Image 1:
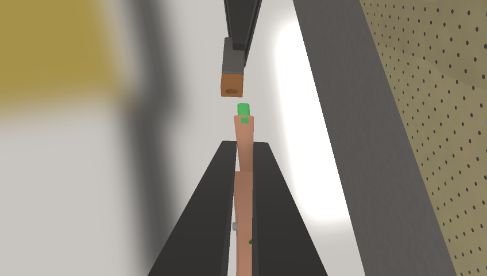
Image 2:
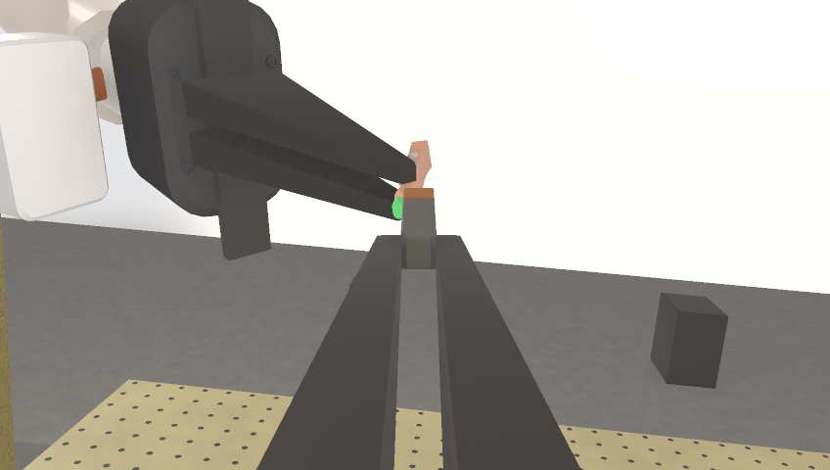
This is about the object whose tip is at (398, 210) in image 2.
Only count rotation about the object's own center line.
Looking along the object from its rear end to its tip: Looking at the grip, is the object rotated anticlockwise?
No
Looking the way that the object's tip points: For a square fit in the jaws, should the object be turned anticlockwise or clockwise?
Anticlockwise
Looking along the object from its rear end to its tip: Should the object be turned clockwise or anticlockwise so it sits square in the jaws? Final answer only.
Anticlockwise
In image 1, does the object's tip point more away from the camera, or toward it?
Away
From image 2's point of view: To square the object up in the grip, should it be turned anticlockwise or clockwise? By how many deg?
Clockwise, 10°
